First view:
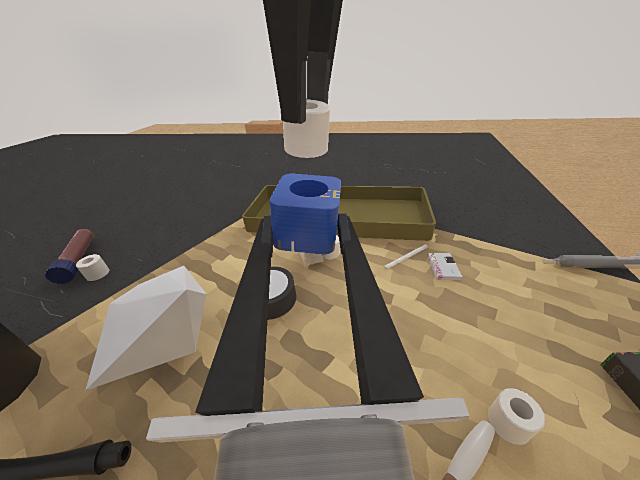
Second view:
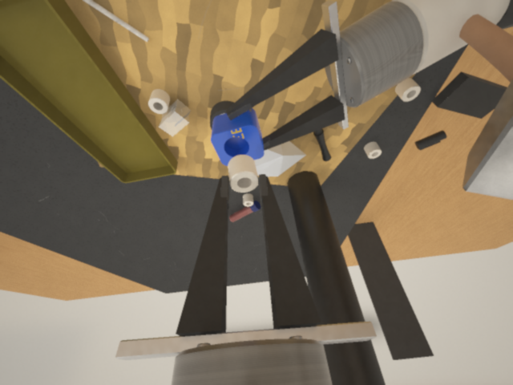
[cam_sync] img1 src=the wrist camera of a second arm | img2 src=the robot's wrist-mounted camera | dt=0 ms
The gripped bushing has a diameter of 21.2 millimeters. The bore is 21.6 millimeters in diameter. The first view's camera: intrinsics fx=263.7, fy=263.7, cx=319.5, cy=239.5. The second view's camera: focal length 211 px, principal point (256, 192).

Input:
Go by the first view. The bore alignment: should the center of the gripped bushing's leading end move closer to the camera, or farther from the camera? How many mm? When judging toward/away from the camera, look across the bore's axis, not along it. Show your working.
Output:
The first view: leading end at (306, 148), bore at (309, 187)
The second view: leading end at (241, 165), bore at (236, 147)
Let g be the gap along the axis, d the offset away from the first view's camera, and s the offset to the right in the first view
s ≈ -1.8 mm
In the first view it looks 18.9 mm out along the axis: 0.9 g + 0.43 d = 18.9
In the second view it looks 3.8 mm across the axis (right is positive): -0.9 d - 0.43 s = 3.8
Solving: g = 22.6 mm, d = -3.4 mm
=> farther, 3.4 mm
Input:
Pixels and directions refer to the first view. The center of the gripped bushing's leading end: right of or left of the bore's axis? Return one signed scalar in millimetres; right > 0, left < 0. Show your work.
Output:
Leading end at (306, 148), bore at (309, 187)
Gap along the axis ≈ 22.5 mm
Pushed straight in, it lands at (305, 190)
Its miss has a component of 3.2 px left
Scale that way ≈ 1.84 px/mm
Offset = 3.2 / 1.84 = 1.7 mm
=> -1.7
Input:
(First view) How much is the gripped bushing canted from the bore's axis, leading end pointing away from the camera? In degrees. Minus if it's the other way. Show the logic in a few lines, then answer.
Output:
If it were straight, the gripped bushing would be seen about 73° from end-on
It's seen about 67° from end-on
Its tail end leans 73 - 67 = 6° closer to the camera, so its leading end points farther from the camera
=> 6
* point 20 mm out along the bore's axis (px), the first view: (309, 151)
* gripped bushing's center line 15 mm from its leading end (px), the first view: (306, 115)
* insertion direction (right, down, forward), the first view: [-0.04, 0.80, 0.59]
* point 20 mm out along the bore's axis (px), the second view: (236, 163)
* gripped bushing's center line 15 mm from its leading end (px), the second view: (243, 178)
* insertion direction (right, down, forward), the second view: [-0.07, -0.76, 0.65]
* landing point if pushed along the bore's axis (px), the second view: (241, 147)
